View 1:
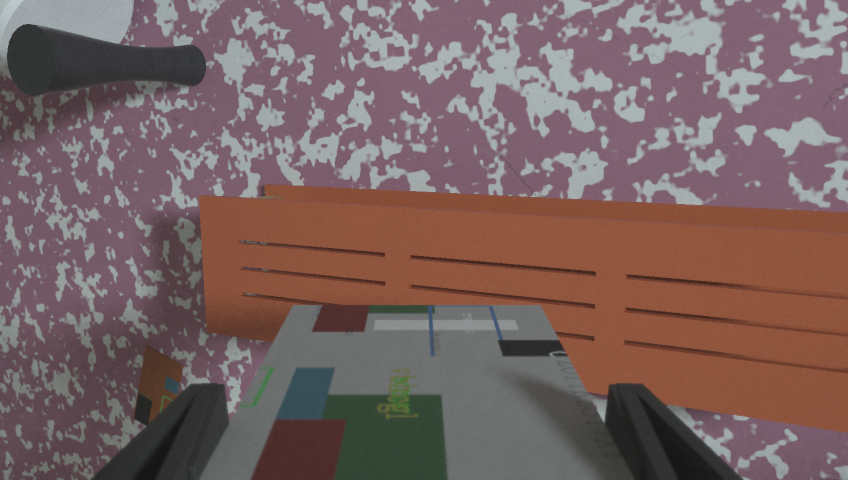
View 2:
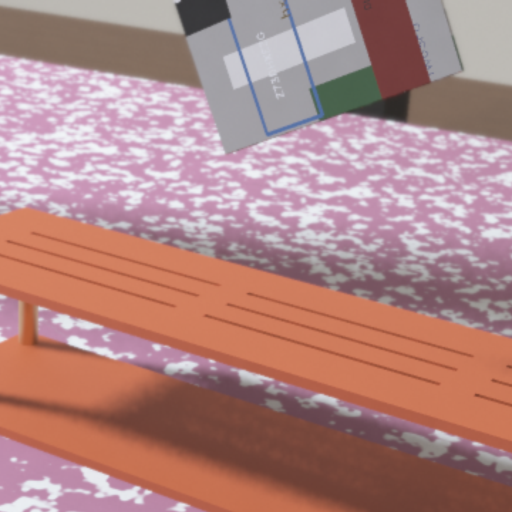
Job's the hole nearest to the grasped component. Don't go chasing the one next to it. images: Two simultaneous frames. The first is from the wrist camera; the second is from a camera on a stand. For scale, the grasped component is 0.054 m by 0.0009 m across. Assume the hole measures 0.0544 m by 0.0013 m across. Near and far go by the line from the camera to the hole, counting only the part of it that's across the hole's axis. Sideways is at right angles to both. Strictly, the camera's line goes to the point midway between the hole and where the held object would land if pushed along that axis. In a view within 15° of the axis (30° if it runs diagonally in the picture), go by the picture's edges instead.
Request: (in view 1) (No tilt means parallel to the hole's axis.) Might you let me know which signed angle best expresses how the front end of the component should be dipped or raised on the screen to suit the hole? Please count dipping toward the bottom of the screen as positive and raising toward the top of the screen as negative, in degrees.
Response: +14.3°
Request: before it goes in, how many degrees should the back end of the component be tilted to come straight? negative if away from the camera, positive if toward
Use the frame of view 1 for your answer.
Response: -23.3°
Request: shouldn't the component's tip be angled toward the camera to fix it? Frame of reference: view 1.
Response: yes
